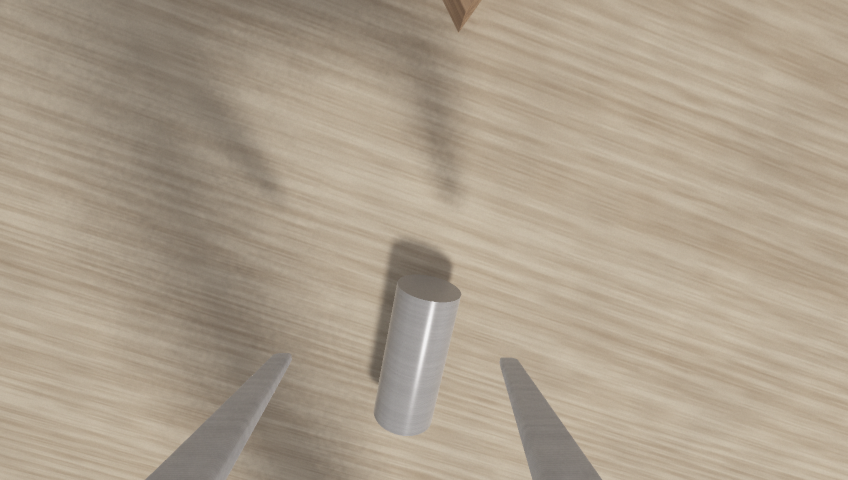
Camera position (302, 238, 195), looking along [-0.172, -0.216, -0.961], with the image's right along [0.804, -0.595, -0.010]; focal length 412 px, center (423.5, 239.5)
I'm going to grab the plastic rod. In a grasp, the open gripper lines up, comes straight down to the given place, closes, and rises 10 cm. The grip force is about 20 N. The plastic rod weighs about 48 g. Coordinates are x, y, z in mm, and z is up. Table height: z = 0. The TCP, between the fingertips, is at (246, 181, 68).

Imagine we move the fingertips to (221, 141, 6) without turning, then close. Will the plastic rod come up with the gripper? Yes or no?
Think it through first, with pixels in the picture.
Open fingertips: (345, 369) and (483, 372)
Their height above the table: 6 mm
Way in: clear.
The fingers overlap it by 25 mm from their tips.
Width at the pads: 31 mm
Once gripped, the pads press on it about 10° from head-on.
Weight: about 48 g
Center of mass: (415, 353), 16 mm horizontally from the middle of where it's gripped
The pads can hold that.
Answer: Yes

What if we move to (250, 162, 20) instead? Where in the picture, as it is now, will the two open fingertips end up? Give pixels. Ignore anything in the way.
(358, 324) and (513, 327)

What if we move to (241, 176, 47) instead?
(308, 343) and (488, 346)

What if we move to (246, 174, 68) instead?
(304, 371) and (510, 375)

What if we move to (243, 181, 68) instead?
(286, 360) and (494, 364)

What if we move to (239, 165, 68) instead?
(307, 397) and (509, 401)

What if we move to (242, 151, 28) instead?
(357, 358) and (515, 361)

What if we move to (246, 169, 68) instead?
(313, 381) and (518, 385)

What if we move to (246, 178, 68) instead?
(296, 362) and (503, 366)
